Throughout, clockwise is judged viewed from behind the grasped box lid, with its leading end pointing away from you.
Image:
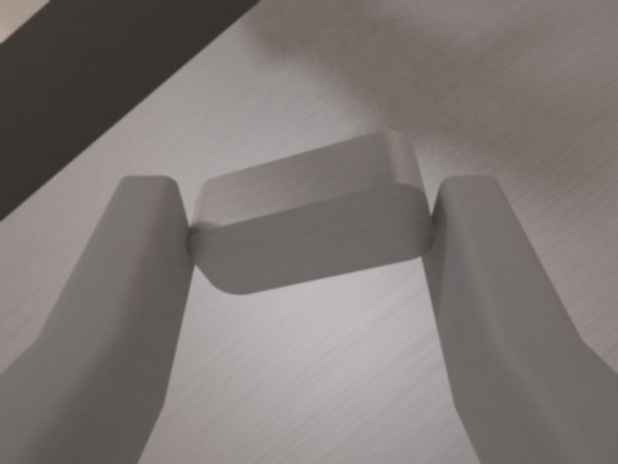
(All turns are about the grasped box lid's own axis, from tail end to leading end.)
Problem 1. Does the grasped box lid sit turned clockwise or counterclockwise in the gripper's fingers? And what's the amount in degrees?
counterclockwise, 19 deg

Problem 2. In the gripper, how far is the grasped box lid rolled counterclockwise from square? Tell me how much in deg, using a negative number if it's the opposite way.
19
